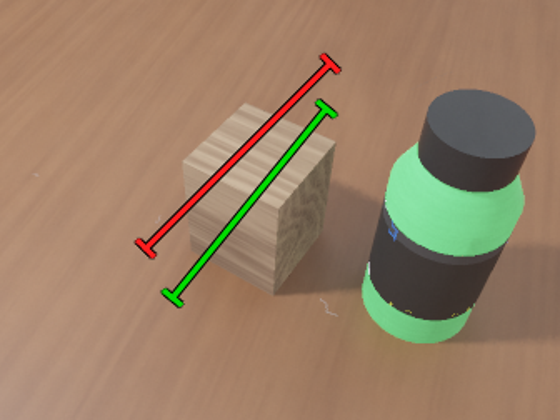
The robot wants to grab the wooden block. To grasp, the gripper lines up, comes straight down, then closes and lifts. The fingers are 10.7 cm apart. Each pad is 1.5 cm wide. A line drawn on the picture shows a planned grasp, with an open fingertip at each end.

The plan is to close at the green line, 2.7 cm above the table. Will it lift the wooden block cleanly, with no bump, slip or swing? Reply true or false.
true
